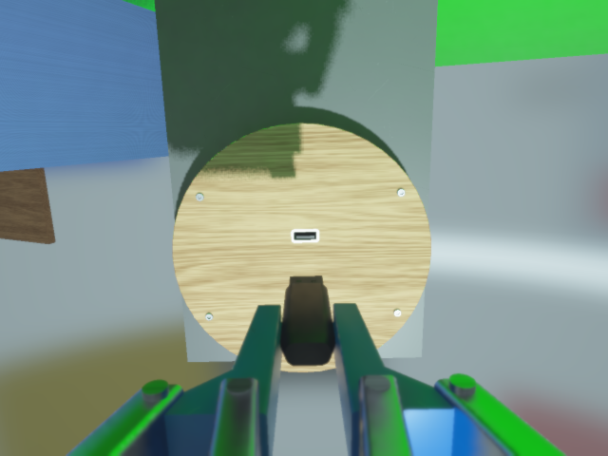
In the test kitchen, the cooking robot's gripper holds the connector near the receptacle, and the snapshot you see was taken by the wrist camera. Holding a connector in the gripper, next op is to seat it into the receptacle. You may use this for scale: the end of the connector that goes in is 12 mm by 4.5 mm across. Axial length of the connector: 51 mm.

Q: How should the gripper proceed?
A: It's lined up and straight, so guide it straight in.
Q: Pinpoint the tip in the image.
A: (306, 281)
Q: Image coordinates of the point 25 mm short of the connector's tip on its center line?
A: (306, 309)
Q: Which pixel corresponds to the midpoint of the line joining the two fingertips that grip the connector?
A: (307, 327)
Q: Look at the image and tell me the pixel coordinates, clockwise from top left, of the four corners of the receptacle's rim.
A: (293, 231), (316, 231), (316, 239), (293, 240)
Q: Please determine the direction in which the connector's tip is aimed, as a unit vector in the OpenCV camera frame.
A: [0.00, -0.23, 0.97]
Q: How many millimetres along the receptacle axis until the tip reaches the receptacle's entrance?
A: Unclear when looking along the axis: about 62 to 85 mm. A look from the side would settle it.
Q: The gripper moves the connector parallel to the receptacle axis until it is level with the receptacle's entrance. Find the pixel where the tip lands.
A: (305, 235)
